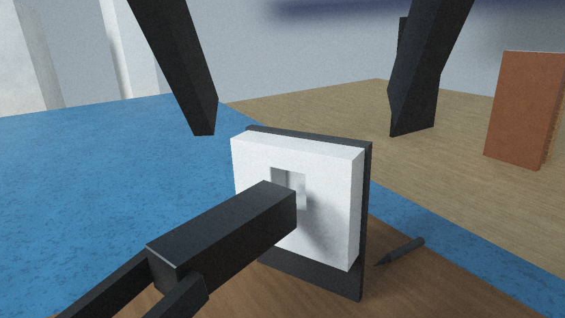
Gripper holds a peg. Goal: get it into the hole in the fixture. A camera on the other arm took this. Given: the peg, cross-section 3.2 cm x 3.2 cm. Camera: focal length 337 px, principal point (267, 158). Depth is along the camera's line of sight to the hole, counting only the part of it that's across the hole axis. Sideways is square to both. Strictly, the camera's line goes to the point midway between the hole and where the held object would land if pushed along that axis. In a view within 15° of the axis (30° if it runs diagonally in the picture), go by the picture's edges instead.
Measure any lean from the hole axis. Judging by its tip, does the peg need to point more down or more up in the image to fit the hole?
up
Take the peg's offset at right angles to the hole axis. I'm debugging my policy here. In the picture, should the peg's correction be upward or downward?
Upward
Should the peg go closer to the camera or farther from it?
Farther
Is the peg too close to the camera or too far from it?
Too close
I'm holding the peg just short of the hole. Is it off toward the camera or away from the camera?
It's off toward the camera.
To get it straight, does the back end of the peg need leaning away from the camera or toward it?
Toward the camera
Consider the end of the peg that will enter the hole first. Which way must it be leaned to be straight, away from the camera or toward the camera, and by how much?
Away from the camera, 5°
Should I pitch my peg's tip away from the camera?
Yes.
